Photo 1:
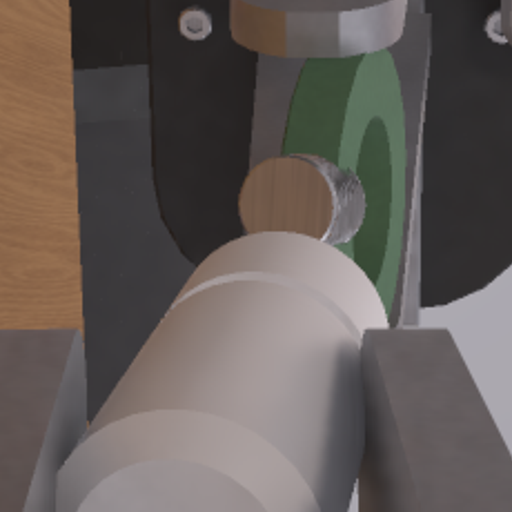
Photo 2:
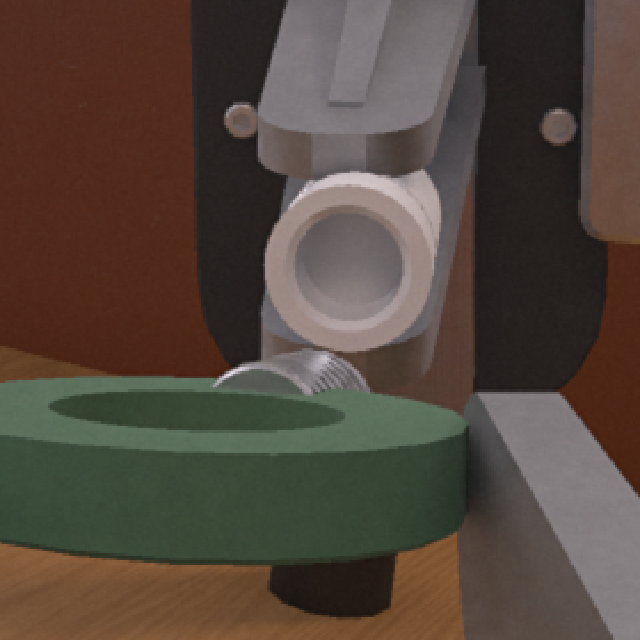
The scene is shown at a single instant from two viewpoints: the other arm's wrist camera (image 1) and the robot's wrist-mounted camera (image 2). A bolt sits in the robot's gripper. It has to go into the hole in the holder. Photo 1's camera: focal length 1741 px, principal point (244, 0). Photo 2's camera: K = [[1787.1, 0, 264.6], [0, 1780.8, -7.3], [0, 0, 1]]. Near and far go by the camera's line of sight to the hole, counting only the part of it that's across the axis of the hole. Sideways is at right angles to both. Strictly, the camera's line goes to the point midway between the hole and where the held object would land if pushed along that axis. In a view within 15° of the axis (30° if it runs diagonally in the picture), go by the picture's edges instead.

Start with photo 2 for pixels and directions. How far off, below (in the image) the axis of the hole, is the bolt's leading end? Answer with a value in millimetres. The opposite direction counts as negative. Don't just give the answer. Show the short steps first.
Tip at (315, 414), hole at (347, 268)
Gap along the axis ≈ 28.4 mm
Pushed straight in, it lands at (350, 319)
Its miss has a component of 51.2 px down in the image
Scale that way ≈ 13.03 px/mm
Offset = 51.2 / 13.03 = 3.9 mm
Answer: 3.9
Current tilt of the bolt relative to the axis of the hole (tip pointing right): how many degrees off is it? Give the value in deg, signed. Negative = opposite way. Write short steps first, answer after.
Tip at (315, 414)
30 mm back along its center line: (102, 491)
If it were straight, that would be at (251, 590)
The difference has a component of 153.4 px left
At about 22.31 px/mm, that's 153.4 / 22.31 = 6.9 mm
Its tail end leans asin(6.9 / 30) = 13° that way, so its tip points right
Answer: 13
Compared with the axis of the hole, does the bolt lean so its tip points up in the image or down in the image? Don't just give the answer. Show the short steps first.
Tip at (315, 414)
30 mm back along its center line: (102, 491)
If it were straight, that would be at (251, 590)
The difference has a component of 85.1 px up in the image
At about 22.36 px/mm, that's 85.1 / 22.36 = 3.8 mm
Its tail end leans asin(3.8 / 30) = 7° that way, so its tip points down in the image
Answer: Down
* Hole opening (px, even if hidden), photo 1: (281, 336)
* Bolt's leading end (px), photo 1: (286, 205)
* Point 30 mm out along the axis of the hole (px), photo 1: (341, 205)
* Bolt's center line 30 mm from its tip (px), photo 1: (373, 199)
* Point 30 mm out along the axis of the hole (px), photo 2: (309, 356)
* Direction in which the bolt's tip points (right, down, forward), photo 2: [0.34, 0.11, 0.93]
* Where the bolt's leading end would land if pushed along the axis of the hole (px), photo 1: (215, 328)
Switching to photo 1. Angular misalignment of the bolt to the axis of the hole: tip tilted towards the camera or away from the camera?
Towards
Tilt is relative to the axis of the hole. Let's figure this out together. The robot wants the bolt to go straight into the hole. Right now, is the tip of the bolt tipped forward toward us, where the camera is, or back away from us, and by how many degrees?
Forward toward us, 9 degrees.
